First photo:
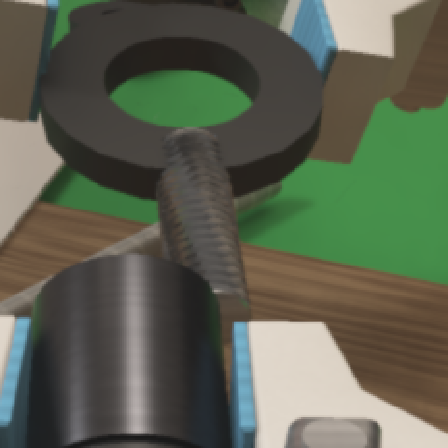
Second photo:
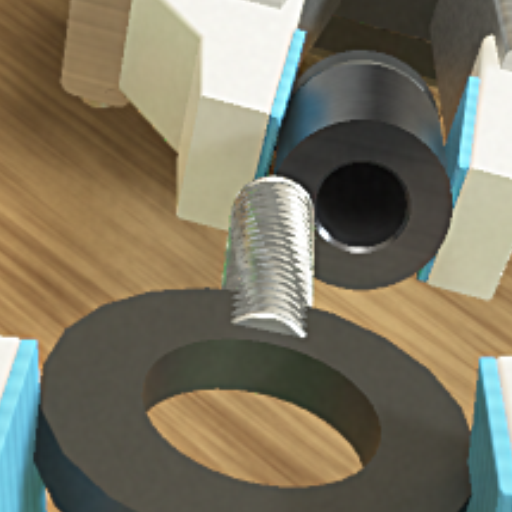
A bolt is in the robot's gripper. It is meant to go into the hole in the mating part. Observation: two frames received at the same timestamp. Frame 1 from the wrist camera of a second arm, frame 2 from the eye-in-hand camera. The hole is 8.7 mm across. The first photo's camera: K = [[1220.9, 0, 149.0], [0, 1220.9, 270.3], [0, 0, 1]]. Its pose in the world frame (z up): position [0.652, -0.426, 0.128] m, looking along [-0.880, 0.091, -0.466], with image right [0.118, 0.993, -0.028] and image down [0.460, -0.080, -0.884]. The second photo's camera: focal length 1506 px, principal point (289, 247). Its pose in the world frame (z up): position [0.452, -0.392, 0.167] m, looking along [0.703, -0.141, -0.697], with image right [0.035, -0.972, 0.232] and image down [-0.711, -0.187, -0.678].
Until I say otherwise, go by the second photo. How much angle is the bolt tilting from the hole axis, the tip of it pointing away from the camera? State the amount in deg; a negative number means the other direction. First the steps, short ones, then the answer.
Tip at (273, 212)
30 mm back along its center line: (259, 391)
If it were straight, that would be at (254, 360)
The difference has a component of 32.3 px away from the camera
At about 11.65 px/mm, that's 32.3 / 11.65 = 2.8 mm
Its back end leans asin(2.8 / 30) = 5° that way, so its tip points towards the camera
=> -5
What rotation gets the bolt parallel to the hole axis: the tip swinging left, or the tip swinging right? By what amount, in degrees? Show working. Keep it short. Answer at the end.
Tip at (273, 212)
30 mm back along its center line: (259, 391)
If it were straight, that would be at (254, 360)
The difference has a component of 6.3 px right
At about 13.1 px/mm, that's 6.3 / 13.1 = 0.5 mm
Its back end leans asin(0.5 / 30) = 1° that way, so its tip points left
=> right, 1°
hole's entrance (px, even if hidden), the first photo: (126, 316)
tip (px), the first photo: (211, 321)
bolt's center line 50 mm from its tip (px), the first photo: (171, 27)
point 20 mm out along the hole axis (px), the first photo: (123, 164)
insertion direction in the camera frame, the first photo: [0.03, 0.76, -0.65]
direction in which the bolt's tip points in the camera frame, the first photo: [0.06, 0.70, -0.72]
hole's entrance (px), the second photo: (361, 207)
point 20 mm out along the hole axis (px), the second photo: (362, 297)
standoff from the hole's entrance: 1.0 mm
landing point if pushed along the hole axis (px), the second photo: (273, 208)
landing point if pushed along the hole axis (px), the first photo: (212, 329)
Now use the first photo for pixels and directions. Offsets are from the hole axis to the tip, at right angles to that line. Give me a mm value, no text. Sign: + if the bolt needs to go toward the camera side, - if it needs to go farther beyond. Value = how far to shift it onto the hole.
2.6
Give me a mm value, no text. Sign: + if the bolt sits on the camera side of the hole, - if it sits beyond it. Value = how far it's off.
-2.6
